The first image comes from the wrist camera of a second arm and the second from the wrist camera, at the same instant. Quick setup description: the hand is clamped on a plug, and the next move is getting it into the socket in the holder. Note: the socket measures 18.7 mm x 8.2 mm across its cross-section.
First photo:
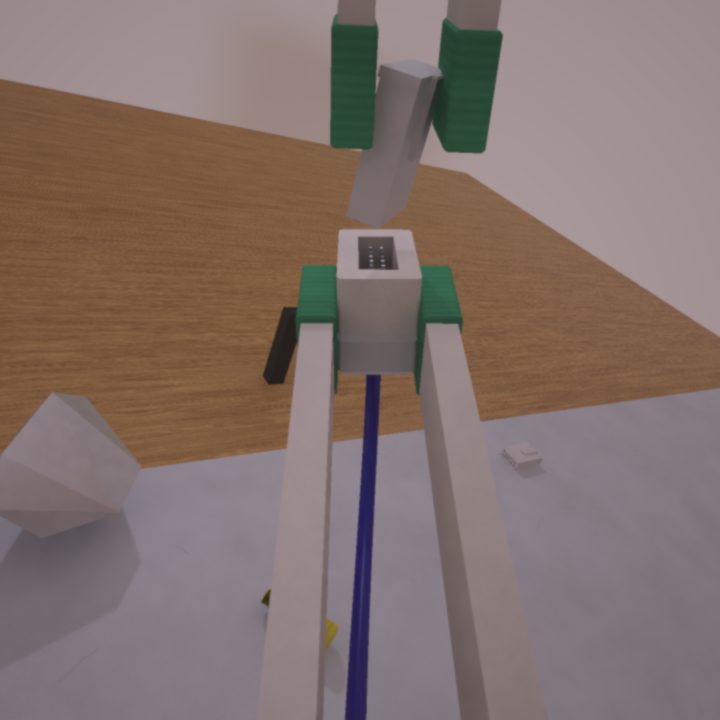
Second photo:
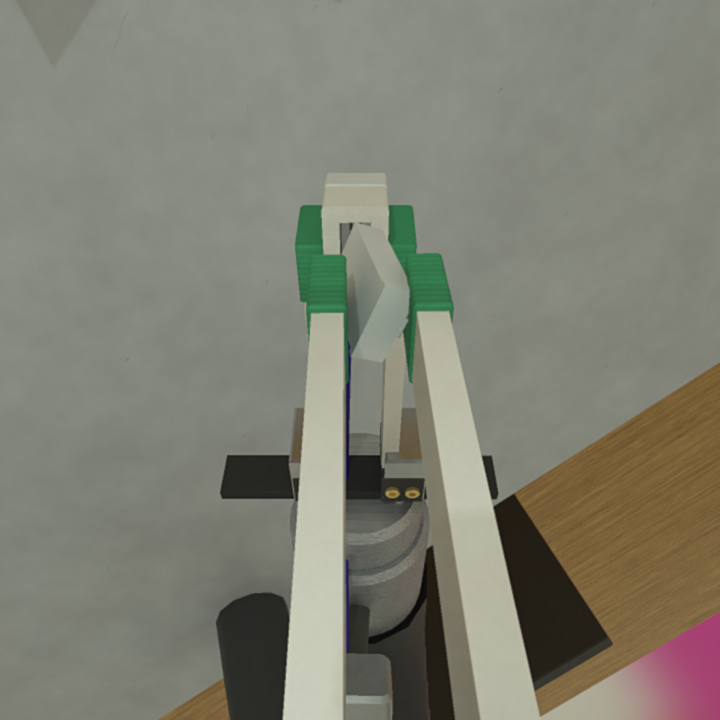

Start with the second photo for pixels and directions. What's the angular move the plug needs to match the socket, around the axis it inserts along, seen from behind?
22 degrees counterclockwise
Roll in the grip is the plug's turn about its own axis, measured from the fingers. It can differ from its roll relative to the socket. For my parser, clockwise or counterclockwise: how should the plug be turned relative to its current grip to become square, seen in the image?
counterclockwise
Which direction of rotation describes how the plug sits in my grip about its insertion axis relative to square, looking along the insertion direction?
Clockwise
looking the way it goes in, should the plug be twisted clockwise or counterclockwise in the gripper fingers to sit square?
counterclockwise
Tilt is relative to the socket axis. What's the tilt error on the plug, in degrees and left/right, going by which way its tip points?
13° left
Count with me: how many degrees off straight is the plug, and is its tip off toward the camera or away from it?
2 degrees, toward the camera.
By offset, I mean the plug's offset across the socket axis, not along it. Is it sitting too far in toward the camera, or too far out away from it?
Too far in toward the camera
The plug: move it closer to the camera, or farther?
Farther
